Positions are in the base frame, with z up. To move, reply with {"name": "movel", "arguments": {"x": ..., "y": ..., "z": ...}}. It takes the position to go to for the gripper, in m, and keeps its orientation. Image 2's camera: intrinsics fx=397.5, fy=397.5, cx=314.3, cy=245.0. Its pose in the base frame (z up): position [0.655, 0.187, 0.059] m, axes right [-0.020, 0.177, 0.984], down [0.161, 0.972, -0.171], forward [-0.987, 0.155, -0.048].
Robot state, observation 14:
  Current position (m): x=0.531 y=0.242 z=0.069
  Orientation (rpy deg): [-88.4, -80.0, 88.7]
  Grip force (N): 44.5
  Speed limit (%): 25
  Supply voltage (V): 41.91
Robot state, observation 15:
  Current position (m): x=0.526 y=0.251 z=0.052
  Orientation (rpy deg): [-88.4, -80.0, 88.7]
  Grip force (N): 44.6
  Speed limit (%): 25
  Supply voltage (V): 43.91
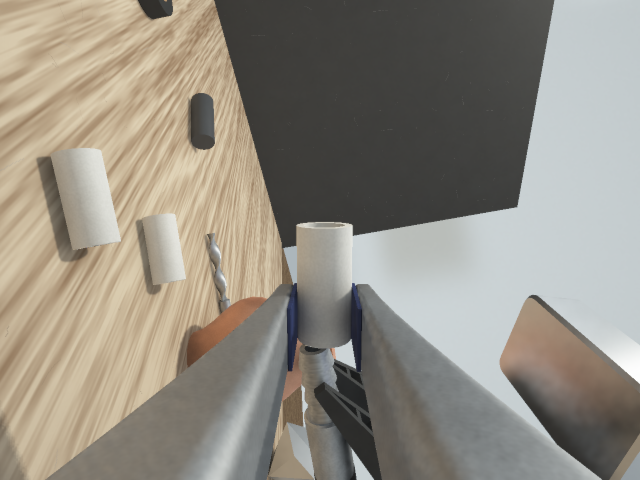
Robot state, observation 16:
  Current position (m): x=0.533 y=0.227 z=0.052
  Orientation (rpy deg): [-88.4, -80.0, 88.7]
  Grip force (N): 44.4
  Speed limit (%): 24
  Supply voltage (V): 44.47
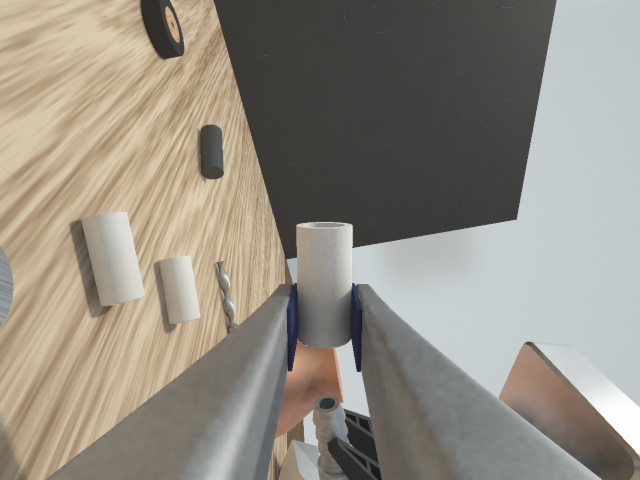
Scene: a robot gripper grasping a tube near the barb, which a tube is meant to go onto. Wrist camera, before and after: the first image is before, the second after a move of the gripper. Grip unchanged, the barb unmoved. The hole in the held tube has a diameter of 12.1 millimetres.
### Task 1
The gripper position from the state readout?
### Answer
x=0.533 y=0.227 z=0.052
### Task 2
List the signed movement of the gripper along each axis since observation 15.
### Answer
x=0.007 y=-0.024 z=0.000
